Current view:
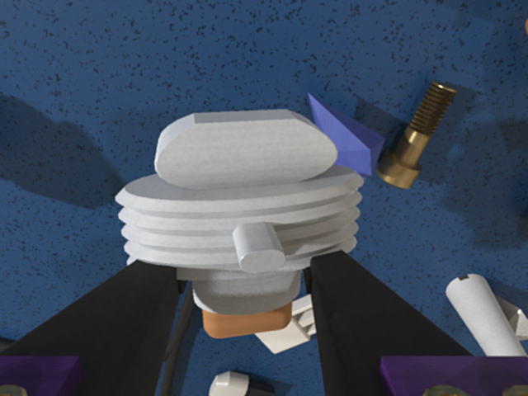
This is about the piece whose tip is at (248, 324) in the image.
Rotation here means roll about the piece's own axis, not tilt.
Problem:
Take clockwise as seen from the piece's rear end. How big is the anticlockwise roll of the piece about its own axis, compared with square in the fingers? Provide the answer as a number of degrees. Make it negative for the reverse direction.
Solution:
+10.8

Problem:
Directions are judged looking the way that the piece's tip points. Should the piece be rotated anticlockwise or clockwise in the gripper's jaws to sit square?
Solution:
clockwise
